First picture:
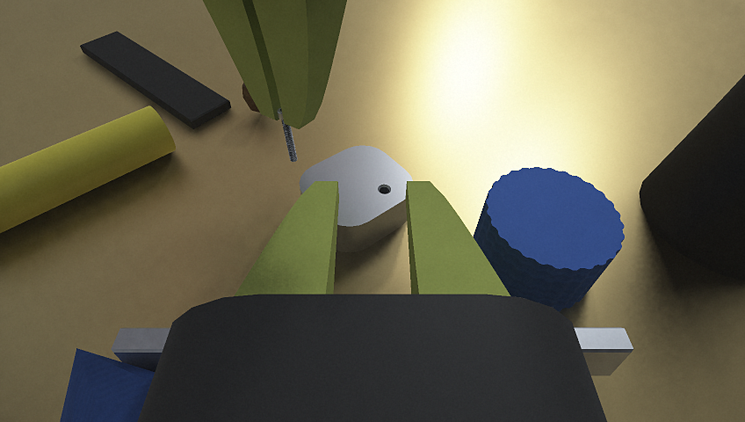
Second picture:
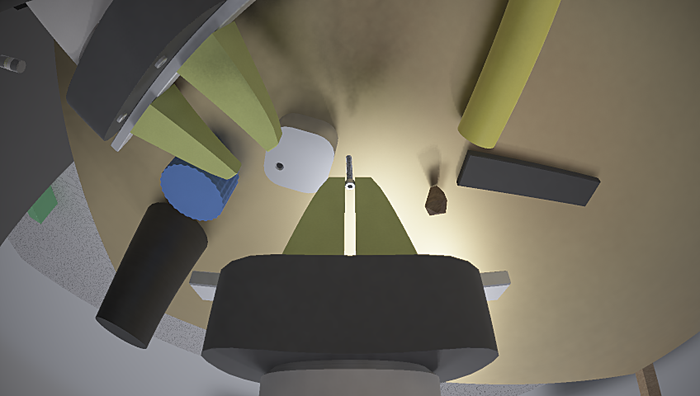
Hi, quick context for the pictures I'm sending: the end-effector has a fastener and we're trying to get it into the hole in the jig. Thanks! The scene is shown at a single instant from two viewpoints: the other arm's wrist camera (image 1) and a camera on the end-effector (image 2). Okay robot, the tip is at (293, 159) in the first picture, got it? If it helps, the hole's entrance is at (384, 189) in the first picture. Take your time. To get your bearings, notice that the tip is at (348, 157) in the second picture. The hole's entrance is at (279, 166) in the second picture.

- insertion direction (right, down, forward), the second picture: [0.10, -0.65, 0.75]
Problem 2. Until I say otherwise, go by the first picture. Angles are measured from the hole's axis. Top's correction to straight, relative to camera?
6° toward the camera.
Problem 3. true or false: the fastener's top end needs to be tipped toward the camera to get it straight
true
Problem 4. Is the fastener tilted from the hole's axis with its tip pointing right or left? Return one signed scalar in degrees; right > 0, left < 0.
4
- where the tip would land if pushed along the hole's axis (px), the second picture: (348, 156)
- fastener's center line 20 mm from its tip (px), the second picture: (349, 183)
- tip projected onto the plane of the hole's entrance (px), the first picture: (293, 160)
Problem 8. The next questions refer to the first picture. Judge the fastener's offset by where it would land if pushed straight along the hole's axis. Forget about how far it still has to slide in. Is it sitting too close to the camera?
No
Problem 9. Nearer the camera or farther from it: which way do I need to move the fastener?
Nearer the camera.
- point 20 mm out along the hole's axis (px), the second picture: (268, 190)
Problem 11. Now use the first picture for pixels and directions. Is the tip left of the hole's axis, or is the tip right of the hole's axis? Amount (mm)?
left, 34.3 mm
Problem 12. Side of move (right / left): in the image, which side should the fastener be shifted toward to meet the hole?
Right
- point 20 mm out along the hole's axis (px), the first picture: (387, 148)
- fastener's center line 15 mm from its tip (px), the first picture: (287, 127)
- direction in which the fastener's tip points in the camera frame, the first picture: [0.05, 0.73, 0.69]
